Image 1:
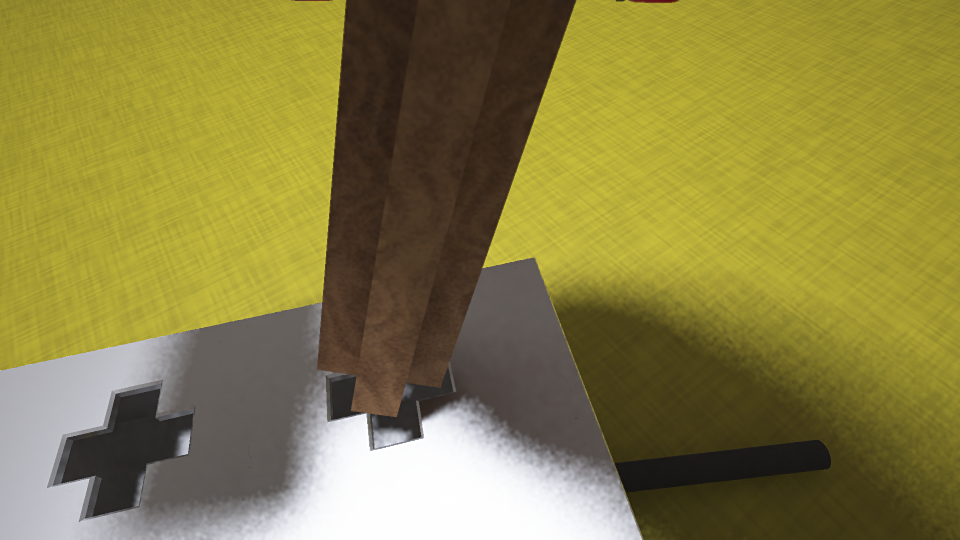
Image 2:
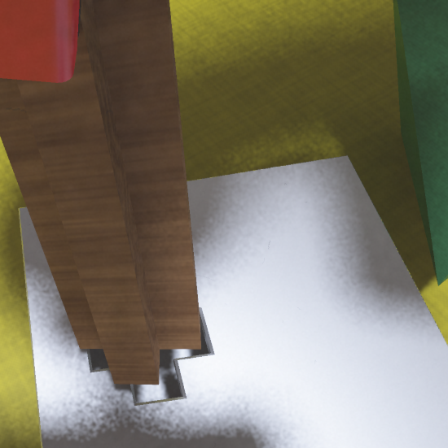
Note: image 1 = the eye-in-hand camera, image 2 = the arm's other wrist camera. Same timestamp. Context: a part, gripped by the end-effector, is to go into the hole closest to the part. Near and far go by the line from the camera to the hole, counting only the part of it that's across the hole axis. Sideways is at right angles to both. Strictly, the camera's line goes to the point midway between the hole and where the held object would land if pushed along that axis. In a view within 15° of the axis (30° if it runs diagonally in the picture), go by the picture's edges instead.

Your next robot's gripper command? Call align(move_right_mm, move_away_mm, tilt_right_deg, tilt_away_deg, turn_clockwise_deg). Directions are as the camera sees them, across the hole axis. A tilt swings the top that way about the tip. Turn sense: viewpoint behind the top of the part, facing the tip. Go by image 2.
align(2.0, 0.7, 13, -17, -13)

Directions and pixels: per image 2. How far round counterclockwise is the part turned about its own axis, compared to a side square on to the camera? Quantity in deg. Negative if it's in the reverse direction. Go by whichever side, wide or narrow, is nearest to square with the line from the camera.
-13
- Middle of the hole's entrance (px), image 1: (389, 383)
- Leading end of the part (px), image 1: (382, 361)
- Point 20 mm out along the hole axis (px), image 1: (370, 340)
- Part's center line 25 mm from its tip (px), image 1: (399, 283)
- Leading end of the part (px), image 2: (139, 331)
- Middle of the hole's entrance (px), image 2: (146, 339)
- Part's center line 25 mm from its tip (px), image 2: (121, 256)
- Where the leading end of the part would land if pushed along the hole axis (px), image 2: (138, 340)
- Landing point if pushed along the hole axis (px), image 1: (388, 375)
